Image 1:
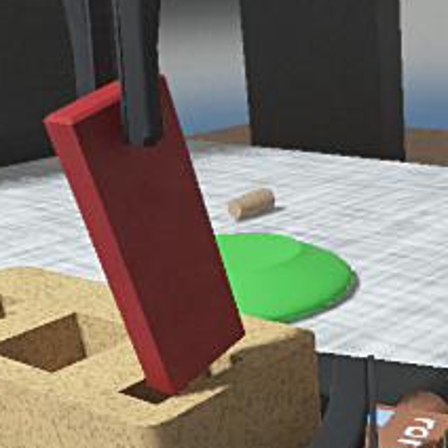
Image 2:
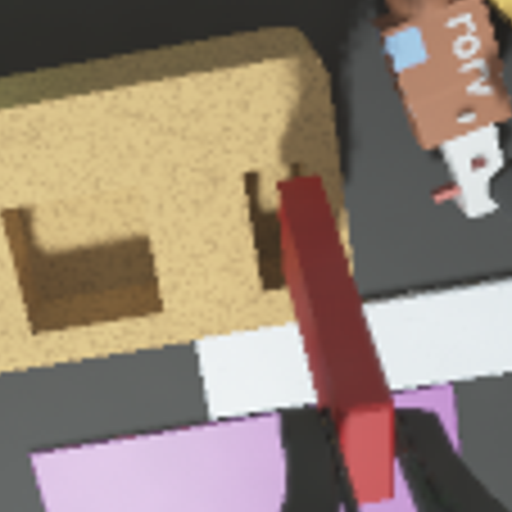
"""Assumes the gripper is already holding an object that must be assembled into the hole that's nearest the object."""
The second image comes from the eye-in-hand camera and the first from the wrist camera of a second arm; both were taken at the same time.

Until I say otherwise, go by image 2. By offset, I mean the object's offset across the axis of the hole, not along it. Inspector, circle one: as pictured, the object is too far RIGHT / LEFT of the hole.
Right
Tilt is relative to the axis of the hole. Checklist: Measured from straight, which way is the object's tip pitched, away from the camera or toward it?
The tip is pitched 16° toward the camera.
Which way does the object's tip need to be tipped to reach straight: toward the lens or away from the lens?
Away from the lens, by 16°.
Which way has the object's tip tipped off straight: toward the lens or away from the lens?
Toward the lens, by 16°.
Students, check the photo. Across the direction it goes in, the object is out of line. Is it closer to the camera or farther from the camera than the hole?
Closer
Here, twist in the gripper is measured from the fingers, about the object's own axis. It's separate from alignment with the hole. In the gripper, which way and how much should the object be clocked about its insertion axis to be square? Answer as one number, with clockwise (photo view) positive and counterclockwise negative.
7°
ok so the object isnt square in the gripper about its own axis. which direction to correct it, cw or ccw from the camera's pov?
cw
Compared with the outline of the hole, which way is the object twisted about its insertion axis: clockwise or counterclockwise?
It's twisted clockwise.
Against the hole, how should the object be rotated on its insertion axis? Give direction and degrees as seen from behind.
Anticlockwise 3°
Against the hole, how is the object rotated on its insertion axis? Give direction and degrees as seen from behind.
Clockwise 3°
